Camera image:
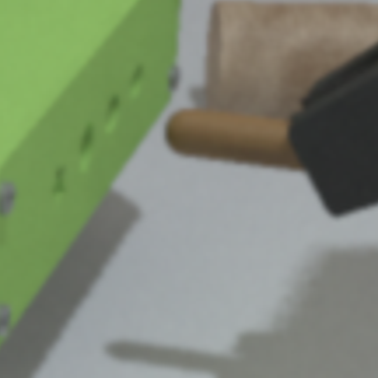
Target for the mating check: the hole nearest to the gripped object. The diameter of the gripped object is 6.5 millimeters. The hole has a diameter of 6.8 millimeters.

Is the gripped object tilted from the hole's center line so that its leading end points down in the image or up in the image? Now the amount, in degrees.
0°
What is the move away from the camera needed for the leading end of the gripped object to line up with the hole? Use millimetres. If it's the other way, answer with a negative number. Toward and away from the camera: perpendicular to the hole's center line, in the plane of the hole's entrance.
-1.2
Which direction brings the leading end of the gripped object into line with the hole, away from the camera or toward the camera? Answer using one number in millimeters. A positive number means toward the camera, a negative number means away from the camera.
1.2
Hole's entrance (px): [86, 147]
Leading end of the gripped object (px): [164, 129]
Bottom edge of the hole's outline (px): [83, 173]
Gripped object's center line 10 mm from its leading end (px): [237, 138]
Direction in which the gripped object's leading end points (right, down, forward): [-0.95, -0.17, 0.25]
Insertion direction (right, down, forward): [-0.95, -0.17, 0.25]
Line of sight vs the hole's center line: 77°
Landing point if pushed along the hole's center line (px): [92, 120]
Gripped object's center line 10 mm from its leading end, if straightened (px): [237, 138]
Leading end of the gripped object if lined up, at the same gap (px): [159, 157]
